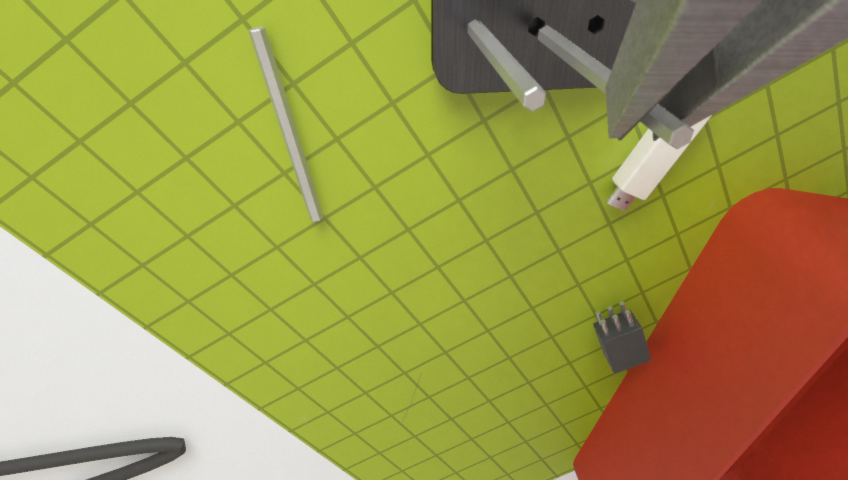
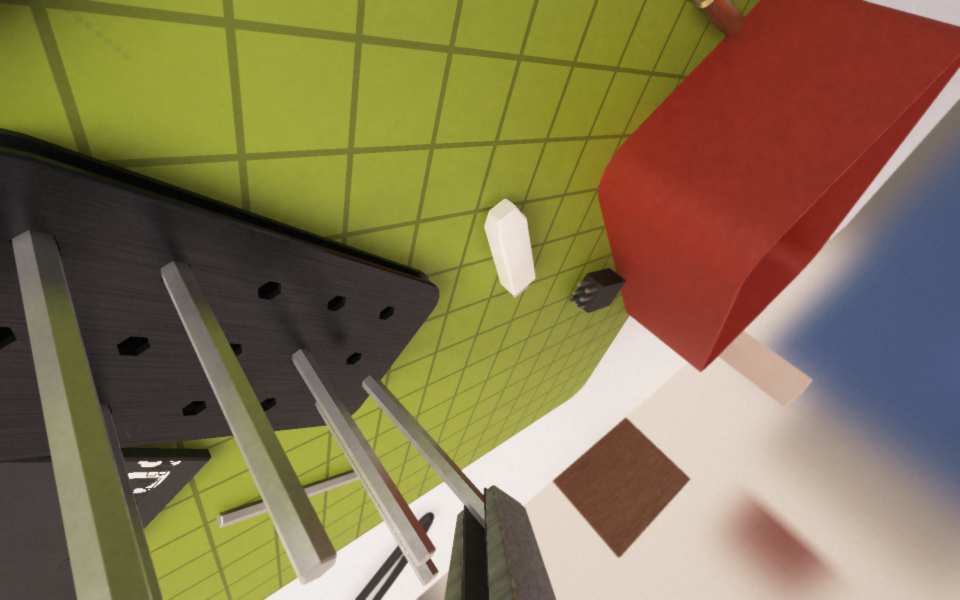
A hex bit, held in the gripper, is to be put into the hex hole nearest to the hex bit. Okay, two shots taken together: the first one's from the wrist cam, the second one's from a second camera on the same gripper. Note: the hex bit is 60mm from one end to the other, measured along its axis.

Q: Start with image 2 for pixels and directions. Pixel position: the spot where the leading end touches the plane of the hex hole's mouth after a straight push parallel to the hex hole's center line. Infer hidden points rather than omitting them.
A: [353, 359]
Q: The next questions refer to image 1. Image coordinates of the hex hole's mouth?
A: [536, 26]
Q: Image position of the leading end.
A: [545, 34]
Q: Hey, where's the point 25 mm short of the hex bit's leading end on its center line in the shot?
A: [588, 66]
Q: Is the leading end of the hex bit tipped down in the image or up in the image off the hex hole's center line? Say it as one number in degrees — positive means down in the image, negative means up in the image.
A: -3
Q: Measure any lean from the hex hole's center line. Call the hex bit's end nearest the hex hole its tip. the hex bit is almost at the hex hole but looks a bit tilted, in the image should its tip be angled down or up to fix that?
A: its tip should be angled down.
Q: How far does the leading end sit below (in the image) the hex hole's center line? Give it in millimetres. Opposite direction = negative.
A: 0.0
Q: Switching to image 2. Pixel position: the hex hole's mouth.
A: [353, 358]
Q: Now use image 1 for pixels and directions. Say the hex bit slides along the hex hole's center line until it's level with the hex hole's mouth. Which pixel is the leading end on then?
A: [536, 26]
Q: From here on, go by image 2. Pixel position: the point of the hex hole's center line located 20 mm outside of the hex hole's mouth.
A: [391, 412]
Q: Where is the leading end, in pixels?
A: [368, 379]
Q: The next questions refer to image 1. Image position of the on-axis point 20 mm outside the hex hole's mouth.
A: [561, 46]
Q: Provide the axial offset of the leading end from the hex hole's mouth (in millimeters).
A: 8.2
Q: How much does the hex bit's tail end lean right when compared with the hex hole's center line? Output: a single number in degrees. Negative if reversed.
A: 4
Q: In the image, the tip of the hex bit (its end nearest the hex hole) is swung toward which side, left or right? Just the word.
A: left
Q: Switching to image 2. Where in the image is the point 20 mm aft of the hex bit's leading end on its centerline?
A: [414, 432]
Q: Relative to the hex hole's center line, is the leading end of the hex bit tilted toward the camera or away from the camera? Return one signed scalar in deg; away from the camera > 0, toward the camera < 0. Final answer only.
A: 0
